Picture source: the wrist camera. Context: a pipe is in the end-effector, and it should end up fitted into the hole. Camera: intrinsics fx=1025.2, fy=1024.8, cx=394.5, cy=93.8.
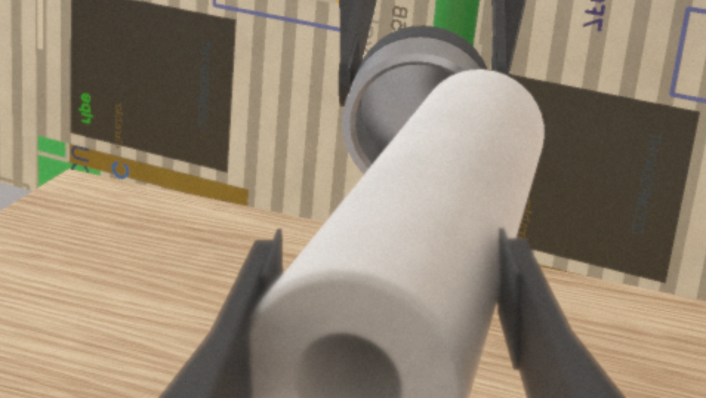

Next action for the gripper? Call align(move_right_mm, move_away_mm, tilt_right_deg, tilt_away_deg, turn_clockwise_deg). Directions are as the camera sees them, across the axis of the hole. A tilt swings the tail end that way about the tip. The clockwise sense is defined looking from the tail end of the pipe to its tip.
align(-12.5, 1.7, 8, 4, 0)
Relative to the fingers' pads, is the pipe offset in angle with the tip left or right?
right
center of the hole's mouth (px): (417, 126)
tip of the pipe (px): (480, 131)
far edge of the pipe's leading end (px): (475, 190)
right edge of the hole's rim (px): (480, 131)
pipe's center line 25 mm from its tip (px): (460, 169)
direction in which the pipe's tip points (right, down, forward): [0.22, -0.23, 0.95]
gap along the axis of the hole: 5 mm
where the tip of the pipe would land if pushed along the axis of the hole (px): (480, 123)
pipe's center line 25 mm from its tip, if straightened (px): (481, 180)
